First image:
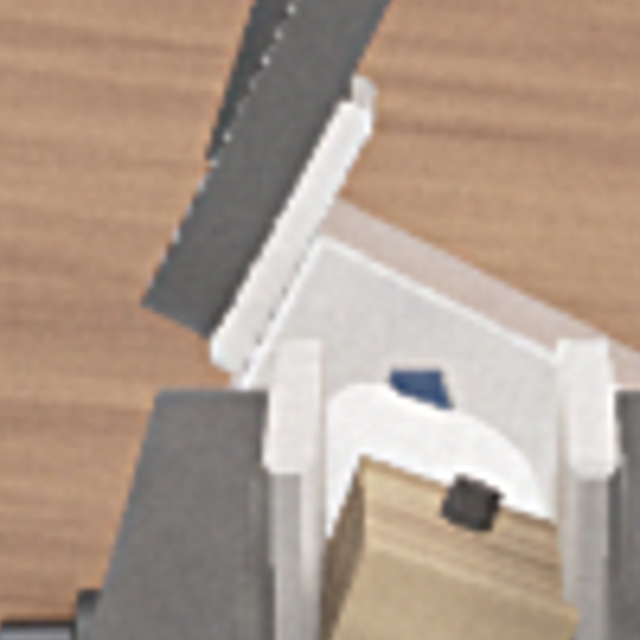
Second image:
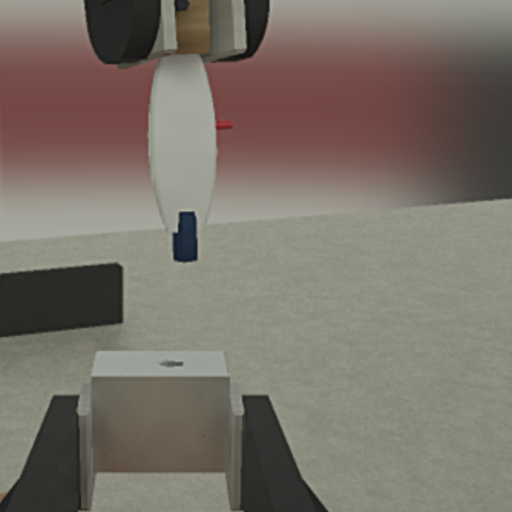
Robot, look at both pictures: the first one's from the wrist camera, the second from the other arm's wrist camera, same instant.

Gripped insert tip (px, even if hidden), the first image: [415, 401]
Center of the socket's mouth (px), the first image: [422, 424]
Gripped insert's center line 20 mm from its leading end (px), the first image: [427, 495]
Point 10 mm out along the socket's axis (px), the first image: [421, 462]
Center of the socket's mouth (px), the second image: [171, 363]
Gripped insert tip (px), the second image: [186, 260]
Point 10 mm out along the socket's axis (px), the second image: [171, 300]
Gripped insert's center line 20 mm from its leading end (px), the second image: [181, 124]
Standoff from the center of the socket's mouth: 17.0 mm
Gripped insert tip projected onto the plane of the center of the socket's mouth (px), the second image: [185, 369]
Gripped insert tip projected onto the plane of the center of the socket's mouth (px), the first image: [417, 341]

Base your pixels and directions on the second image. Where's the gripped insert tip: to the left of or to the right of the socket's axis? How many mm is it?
Right, 2.1 mm

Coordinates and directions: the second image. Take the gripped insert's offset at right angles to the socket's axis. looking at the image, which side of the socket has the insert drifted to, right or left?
right

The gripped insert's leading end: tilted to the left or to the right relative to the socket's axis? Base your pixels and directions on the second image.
Right

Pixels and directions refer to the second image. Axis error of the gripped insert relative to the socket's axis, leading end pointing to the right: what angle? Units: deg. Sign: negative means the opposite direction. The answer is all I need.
2

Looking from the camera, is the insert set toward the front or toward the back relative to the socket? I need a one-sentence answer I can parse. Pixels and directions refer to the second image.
It is set toward the front.

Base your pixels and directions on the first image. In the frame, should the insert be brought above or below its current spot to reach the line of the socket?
Below

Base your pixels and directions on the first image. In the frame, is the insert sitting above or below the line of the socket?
Above
